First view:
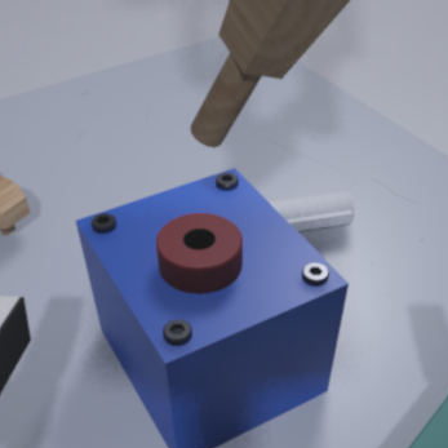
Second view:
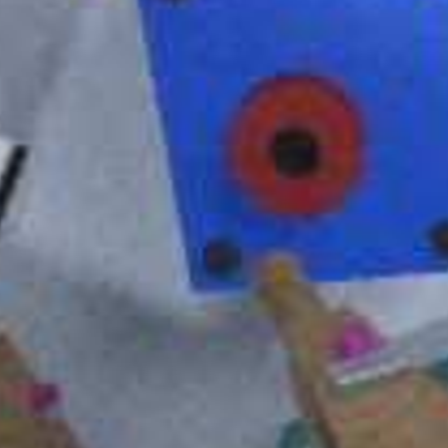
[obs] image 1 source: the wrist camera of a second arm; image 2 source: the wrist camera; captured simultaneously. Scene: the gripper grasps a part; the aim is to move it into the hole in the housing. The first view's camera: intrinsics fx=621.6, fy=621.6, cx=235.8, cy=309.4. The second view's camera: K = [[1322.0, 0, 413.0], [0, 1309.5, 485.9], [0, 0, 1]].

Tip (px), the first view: (205, 135)
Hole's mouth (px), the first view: (199, 239)
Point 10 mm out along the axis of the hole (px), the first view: (197, 202)
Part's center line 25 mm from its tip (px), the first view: (276, 11)
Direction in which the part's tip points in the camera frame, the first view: [-0.47, 0.57, 0.68]
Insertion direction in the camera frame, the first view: [-0.01, 0.68, 0.74]
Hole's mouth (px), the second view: (294, 153)
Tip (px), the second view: (272, 272)
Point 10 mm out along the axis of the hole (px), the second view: (288, 172)
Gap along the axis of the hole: 30 mm
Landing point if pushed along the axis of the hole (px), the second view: (294, 200)
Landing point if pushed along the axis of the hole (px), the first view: (209, 258)
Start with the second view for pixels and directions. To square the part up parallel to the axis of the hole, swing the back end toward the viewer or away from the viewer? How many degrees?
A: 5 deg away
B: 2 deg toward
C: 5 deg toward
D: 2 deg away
C
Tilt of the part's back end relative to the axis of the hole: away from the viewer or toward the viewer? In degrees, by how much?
Away, 5 deg
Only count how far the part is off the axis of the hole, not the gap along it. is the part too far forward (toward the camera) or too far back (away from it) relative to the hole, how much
too far back, 7 mm
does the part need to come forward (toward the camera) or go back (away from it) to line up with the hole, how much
forward, 7 mm
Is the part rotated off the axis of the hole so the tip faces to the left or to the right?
Left
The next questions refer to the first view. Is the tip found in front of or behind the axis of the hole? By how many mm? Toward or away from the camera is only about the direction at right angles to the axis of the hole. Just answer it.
In front, 7 mm
